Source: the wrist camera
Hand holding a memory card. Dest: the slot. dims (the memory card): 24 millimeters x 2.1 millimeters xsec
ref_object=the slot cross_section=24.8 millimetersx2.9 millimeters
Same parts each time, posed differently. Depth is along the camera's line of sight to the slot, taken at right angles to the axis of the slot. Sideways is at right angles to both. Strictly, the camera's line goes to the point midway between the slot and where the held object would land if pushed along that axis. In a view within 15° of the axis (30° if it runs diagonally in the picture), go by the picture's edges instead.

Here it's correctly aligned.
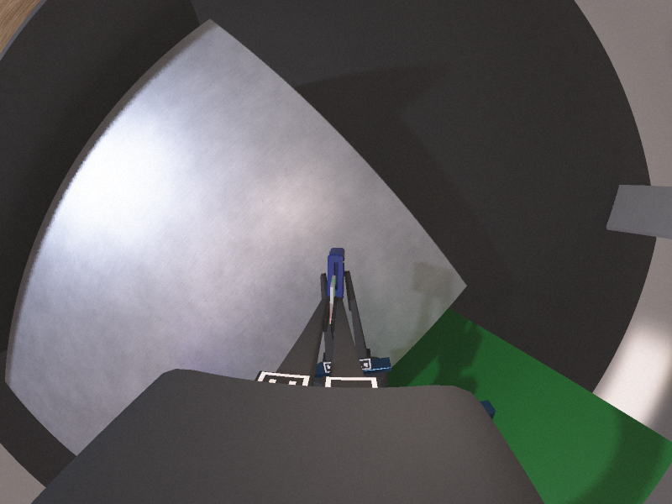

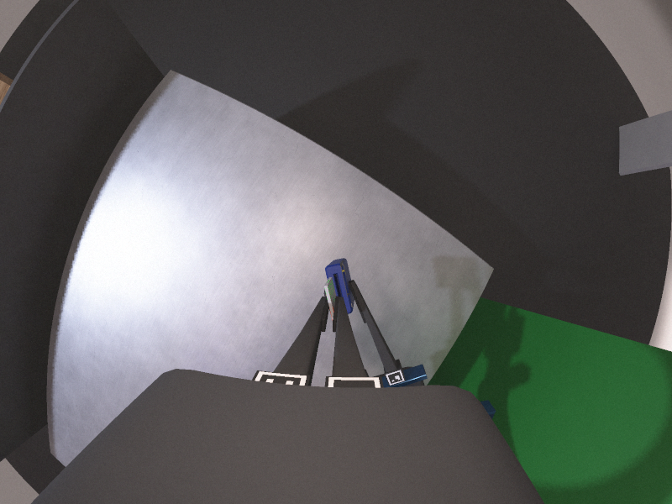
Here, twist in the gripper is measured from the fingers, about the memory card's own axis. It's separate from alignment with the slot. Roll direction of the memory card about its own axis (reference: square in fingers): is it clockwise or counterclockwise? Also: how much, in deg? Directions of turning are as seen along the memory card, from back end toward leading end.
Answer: counterclockwise, 14°

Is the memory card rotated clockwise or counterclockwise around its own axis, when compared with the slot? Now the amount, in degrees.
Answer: 0°

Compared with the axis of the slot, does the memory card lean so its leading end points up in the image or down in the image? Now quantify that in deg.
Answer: 0°

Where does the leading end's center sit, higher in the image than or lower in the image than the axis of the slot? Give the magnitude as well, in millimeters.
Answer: higher, 1 mm

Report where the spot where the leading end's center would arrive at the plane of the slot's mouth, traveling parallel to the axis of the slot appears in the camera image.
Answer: [337, 287]

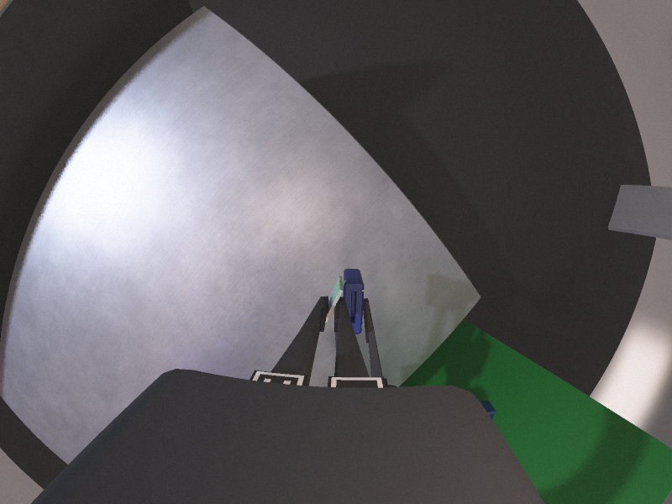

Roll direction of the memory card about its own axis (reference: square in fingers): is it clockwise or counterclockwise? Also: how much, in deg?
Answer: clockwise, 25°

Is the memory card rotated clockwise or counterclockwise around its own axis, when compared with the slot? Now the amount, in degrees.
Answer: clockwise, 25°

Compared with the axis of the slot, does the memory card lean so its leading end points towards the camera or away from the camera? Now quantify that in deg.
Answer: towards, 2°

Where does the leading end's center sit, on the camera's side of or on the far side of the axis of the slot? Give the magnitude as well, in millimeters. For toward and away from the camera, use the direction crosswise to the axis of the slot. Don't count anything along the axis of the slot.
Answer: camera's side, 15 mm

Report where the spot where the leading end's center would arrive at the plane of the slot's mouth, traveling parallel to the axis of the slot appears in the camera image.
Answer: [333, 289]

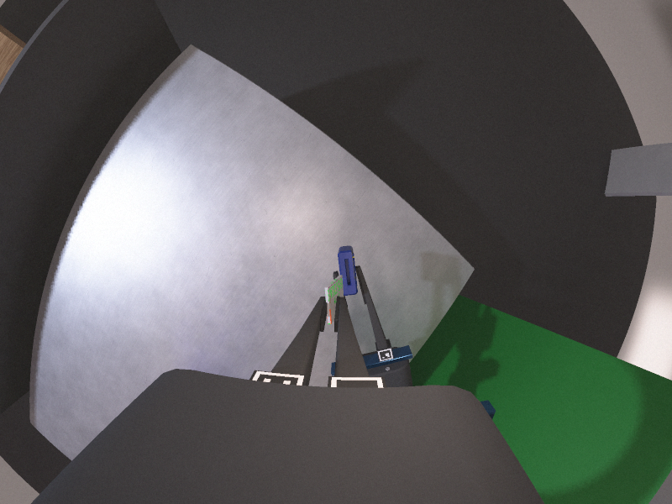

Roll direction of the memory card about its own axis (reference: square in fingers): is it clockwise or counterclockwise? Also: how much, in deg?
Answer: counterclockwise, 5°

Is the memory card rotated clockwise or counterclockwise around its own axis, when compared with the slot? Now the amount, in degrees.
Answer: clockwise, 3°

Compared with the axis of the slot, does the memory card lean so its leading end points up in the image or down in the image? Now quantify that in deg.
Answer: up, 3°

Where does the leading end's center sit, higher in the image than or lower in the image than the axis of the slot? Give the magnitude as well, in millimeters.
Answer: lower, 2 mm

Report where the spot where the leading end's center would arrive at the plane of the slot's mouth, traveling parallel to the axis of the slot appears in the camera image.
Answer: [342, 274]

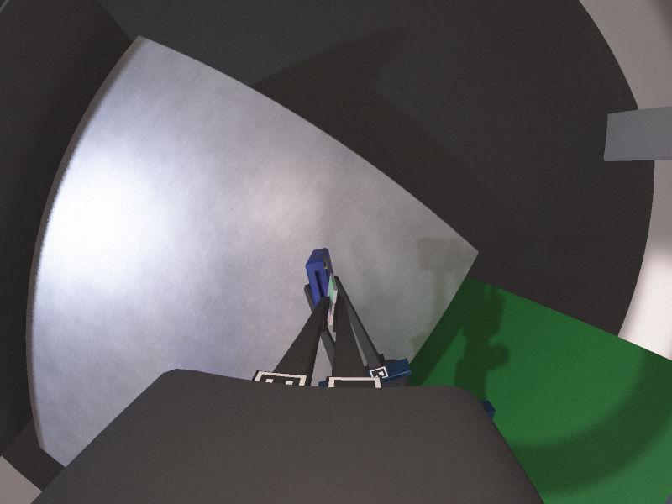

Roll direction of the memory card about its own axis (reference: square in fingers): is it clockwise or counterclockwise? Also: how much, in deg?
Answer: clockwise, 7°

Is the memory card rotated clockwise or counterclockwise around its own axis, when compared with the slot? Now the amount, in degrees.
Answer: clockwise, 19°

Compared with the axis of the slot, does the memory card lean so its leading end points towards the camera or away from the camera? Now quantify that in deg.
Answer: towards, 1°

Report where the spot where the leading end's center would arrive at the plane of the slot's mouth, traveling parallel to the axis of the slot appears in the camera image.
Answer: [329, 288]

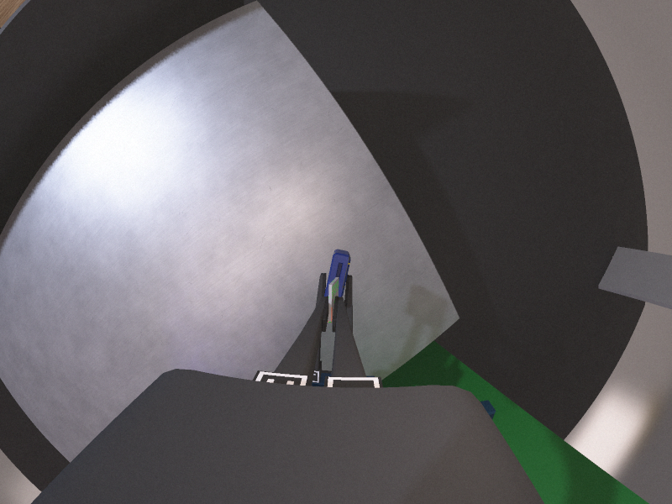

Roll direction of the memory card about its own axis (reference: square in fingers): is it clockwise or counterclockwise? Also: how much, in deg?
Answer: 0°

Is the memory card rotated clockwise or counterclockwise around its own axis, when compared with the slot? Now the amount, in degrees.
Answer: counterclockwise, 11°

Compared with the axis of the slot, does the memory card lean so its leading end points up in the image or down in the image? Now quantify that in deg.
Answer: down, 1°

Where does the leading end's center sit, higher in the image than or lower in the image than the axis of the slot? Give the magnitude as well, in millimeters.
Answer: lower, 7 mm

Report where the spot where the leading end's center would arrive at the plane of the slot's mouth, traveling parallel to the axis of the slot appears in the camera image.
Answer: [337, 286]

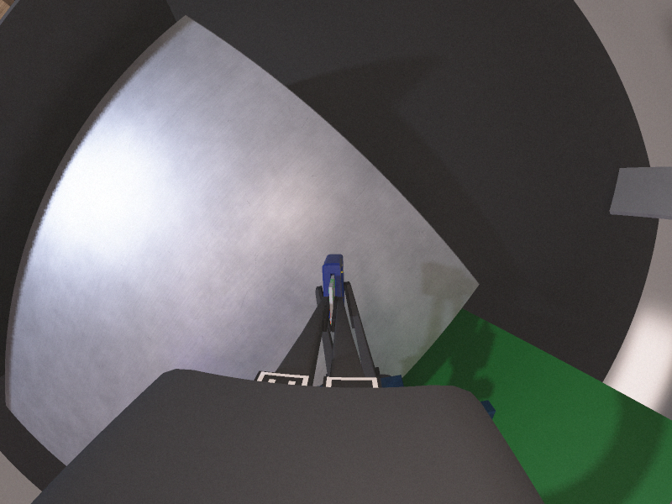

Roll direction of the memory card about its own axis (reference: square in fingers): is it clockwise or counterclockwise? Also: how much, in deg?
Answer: counterclockwise, 3°

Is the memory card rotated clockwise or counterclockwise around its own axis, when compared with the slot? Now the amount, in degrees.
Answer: 0°

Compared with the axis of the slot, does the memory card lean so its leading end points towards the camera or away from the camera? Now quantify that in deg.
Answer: 0°

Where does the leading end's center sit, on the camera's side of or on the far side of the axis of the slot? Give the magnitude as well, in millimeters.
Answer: 0 mm

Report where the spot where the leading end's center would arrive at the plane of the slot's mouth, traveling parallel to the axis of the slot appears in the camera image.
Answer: [333, 290]

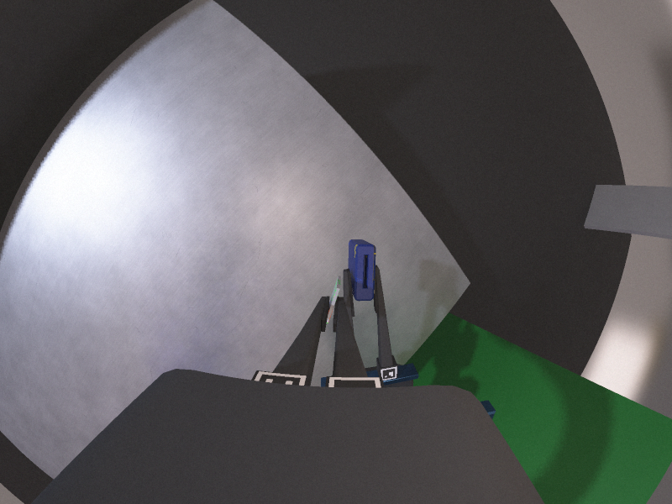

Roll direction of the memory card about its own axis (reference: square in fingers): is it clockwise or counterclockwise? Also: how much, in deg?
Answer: clockwise, 17°

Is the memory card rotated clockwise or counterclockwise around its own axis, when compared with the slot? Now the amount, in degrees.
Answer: clockwise, 17°

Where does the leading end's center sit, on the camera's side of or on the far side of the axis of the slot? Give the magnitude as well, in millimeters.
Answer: far side, 1 mm

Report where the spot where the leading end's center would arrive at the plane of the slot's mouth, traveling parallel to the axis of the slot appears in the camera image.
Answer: [334, 290]
